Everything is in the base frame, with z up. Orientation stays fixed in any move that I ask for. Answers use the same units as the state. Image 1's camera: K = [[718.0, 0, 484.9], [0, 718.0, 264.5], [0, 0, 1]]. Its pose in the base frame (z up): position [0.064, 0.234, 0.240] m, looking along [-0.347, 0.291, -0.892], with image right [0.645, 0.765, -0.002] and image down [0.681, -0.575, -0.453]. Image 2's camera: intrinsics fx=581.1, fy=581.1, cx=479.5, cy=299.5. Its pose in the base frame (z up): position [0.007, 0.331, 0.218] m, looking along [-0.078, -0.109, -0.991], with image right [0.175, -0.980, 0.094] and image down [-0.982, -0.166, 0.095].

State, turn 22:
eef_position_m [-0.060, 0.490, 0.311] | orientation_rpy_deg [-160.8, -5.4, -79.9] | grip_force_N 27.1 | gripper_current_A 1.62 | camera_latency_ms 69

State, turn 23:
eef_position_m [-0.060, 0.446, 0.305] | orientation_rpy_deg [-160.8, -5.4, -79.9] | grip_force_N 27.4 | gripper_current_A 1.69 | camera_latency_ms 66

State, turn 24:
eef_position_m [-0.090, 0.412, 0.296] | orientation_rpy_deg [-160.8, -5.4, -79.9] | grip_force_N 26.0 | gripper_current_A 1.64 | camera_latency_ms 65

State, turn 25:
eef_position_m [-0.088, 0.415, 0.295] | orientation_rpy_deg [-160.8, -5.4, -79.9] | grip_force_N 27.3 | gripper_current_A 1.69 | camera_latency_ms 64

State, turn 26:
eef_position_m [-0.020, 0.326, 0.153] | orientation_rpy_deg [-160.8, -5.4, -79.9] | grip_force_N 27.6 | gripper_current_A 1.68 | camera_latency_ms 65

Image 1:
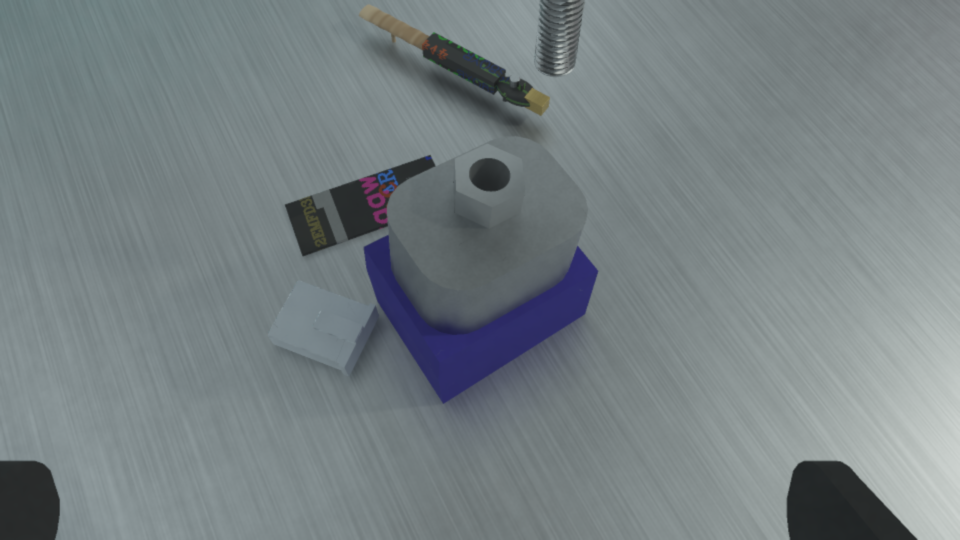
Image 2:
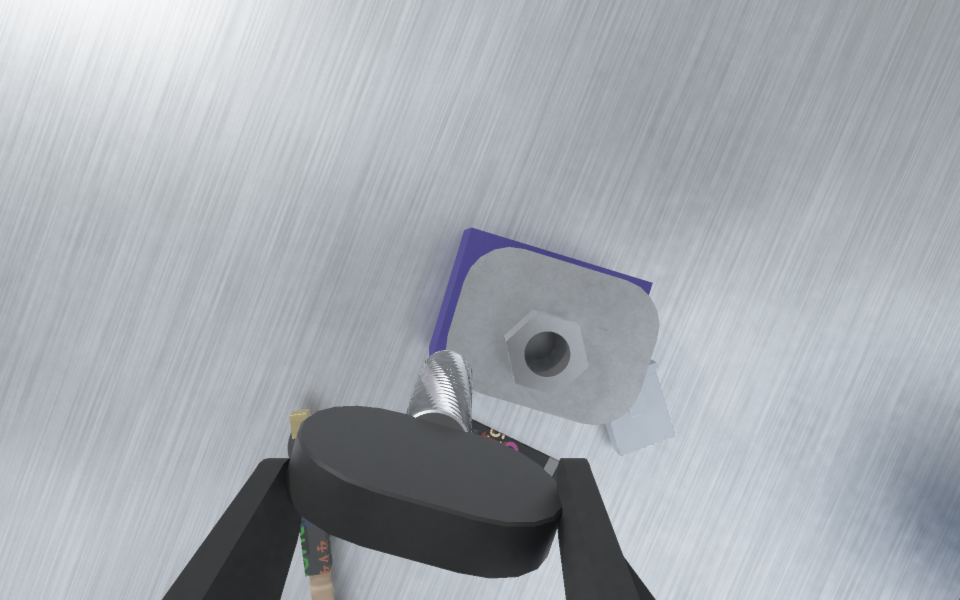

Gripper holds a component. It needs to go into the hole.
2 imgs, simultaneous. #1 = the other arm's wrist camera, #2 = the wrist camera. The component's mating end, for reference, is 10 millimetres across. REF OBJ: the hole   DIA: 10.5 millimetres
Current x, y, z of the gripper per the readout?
[-0.020, 0.326, 0.153]

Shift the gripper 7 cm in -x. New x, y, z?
[-0.090, 0.326, 0.153]

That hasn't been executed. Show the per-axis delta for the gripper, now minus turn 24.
[0.070, -0.086, -0.143]

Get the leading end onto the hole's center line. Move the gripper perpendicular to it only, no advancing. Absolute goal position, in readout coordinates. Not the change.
[-0.016, 0.305, 0.155]
